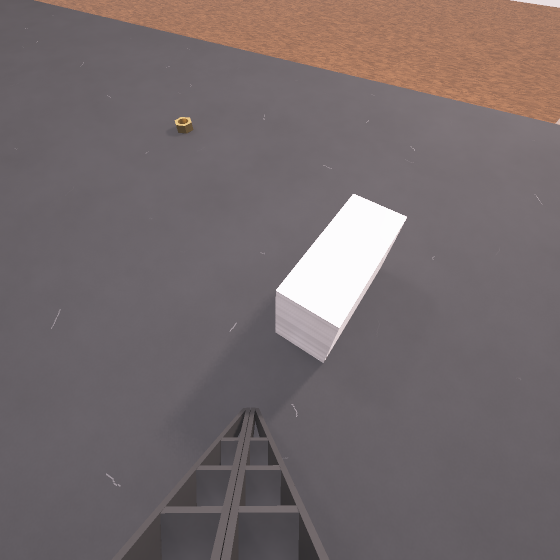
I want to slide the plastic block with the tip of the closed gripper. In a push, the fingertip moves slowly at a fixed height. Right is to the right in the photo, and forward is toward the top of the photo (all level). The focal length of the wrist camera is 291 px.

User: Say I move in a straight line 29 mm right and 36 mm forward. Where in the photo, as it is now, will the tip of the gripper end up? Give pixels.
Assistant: [314, 332]

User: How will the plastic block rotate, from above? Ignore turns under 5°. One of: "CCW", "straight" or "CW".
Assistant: straight

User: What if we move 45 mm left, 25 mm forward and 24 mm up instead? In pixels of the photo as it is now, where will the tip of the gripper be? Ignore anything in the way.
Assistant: [133, 332]

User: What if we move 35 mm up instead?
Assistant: [243, 395]

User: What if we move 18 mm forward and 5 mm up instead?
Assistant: [252, 367]
